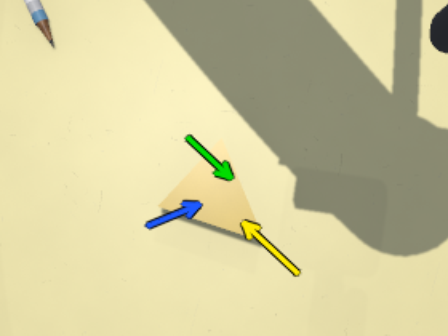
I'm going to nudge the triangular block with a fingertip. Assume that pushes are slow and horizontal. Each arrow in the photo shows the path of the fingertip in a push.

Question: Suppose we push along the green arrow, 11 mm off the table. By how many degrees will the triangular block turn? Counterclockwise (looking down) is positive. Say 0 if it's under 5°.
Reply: -49
